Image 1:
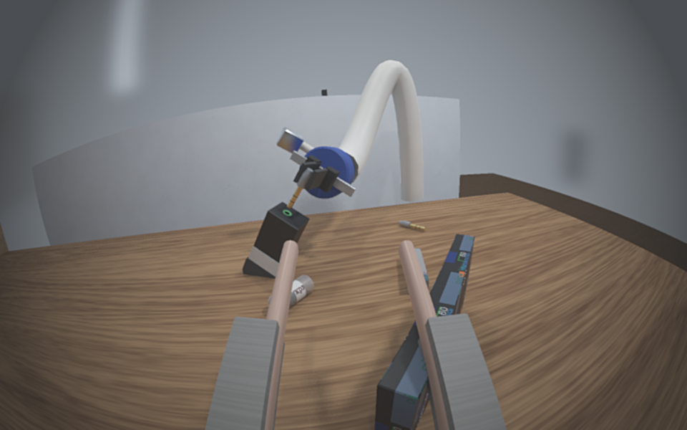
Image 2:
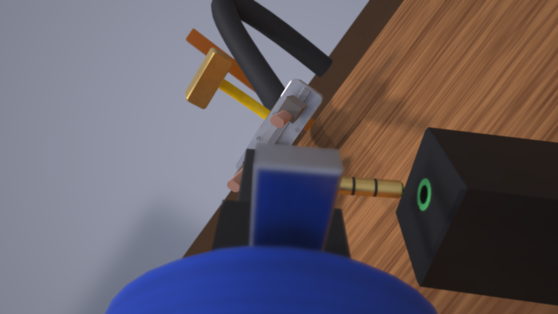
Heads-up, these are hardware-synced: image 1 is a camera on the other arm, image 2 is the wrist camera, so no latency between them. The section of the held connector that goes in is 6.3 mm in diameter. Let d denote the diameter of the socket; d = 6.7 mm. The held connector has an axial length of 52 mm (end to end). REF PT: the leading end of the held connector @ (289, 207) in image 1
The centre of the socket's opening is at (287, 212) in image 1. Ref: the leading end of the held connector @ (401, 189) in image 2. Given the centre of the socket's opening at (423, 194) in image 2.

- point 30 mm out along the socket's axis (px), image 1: (297, 191)
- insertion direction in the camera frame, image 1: [-0.47, 0.79, 0.39]
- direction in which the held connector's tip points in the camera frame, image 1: [-0.52, 0.77, 0.37]
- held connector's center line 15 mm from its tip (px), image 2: (358, 186)
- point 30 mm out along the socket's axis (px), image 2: (337, 183)
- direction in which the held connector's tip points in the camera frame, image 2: [1.00, 0.07, -0.05]
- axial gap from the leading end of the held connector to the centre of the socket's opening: 7.7 mm
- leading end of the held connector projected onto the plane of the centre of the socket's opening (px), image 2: (424, 192)
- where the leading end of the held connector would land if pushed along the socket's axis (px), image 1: (286, 212)

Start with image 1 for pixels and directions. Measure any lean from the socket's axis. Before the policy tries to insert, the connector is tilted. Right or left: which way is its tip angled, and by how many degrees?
Left, 3 degrees

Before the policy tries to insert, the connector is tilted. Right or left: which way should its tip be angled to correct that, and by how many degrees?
Right, 3 degrees

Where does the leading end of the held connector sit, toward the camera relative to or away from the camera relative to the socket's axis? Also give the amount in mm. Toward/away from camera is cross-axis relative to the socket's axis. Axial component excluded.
toward, 0.1 mm

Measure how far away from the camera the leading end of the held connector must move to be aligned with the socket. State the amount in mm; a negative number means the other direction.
0.1
